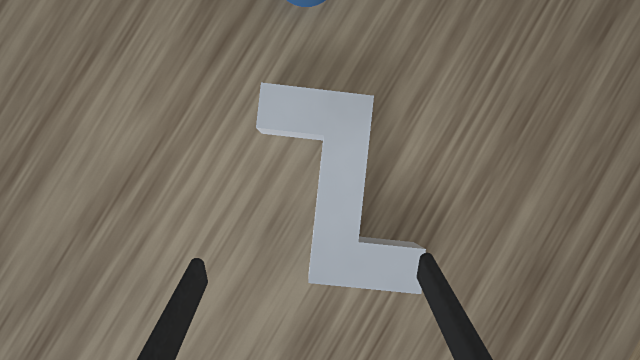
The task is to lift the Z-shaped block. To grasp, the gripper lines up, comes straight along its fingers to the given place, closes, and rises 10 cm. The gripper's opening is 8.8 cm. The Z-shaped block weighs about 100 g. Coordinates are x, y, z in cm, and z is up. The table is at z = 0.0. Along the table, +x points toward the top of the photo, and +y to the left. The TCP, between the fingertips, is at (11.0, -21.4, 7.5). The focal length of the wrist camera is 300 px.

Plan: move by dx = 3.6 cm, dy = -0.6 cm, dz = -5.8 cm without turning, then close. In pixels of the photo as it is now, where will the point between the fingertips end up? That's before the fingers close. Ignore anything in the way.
(323, 183)

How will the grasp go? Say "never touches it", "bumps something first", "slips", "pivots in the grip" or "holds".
holds

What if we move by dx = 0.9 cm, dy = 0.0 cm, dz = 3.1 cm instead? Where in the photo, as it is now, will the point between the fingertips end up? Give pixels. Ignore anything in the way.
(313, 270)

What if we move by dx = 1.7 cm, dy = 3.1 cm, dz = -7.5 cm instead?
(265, 211)

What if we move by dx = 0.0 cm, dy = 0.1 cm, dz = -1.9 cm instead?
(310, 258)

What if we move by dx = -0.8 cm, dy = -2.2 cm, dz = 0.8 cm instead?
(369, 294)

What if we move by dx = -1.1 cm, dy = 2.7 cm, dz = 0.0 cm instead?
(248, 296)

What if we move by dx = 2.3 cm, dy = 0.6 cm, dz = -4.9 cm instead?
(301, 204)

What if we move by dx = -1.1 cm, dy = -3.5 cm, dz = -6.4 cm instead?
(368, 258)

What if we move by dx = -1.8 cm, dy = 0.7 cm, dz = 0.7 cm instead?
(294, 321)
